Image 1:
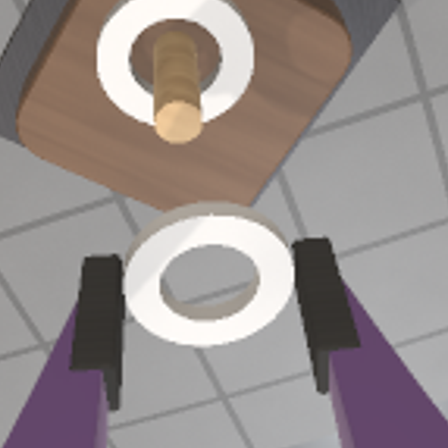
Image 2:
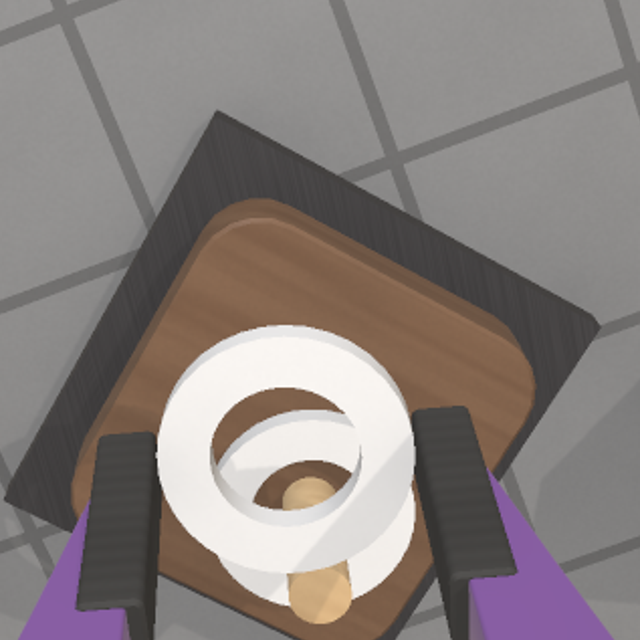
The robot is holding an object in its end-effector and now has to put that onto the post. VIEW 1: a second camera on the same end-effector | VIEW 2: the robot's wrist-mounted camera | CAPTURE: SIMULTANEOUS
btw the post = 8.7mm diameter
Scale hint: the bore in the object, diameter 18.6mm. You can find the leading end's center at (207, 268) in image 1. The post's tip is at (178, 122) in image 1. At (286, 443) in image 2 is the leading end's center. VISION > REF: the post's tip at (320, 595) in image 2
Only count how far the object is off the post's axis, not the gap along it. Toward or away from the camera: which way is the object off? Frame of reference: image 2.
Toward the camera

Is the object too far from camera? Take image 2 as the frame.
No

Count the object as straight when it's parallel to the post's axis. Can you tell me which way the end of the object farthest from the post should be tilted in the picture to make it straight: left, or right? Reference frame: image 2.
Right

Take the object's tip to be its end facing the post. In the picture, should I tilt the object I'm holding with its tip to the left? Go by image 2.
Yes
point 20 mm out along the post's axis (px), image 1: (182, 187)
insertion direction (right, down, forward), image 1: [-0.05, -0.55, 0.83]
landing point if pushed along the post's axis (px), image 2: (284, 415)
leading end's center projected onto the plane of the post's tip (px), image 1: (204, 239)

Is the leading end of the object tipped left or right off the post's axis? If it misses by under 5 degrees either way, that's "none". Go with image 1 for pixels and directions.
none
